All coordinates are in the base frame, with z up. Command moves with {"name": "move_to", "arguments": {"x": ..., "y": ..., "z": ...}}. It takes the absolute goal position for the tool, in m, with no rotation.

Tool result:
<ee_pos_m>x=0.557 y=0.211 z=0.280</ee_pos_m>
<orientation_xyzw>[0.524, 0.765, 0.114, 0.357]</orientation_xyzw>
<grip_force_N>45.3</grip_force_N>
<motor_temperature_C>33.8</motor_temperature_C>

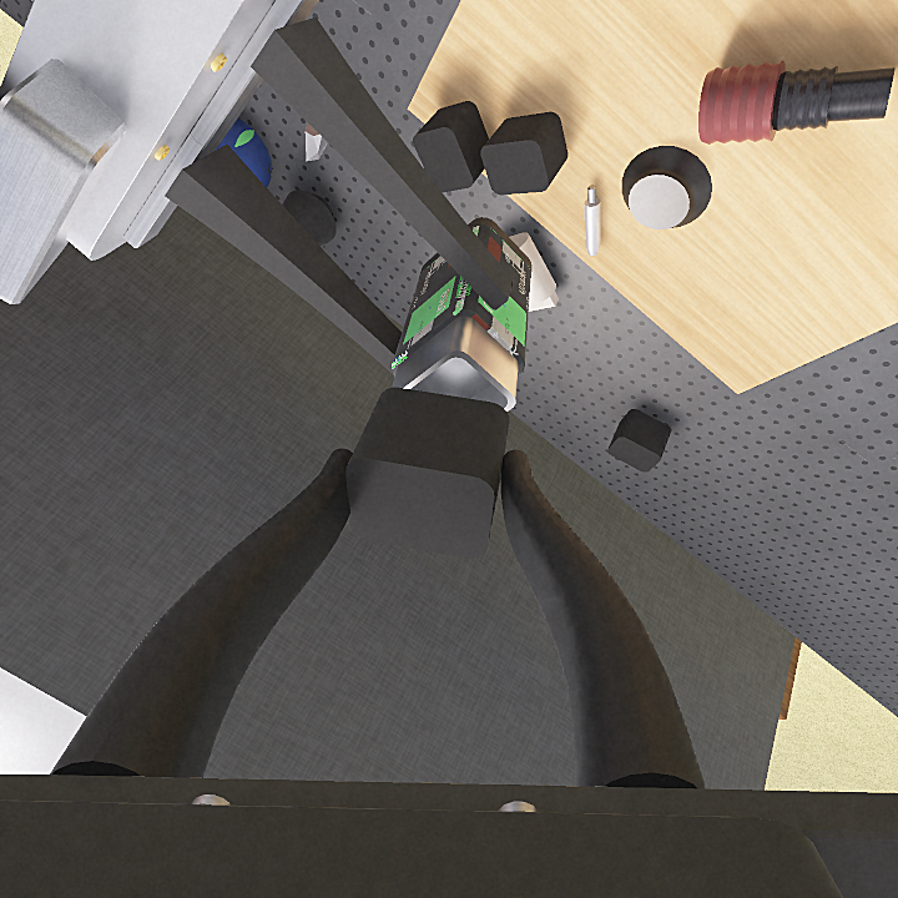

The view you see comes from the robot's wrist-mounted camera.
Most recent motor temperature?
33.8 C
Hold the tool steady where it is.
{"name": "move_to", "arguments": {"x": 0.557, "y": 0.211, "z": 0.280}}
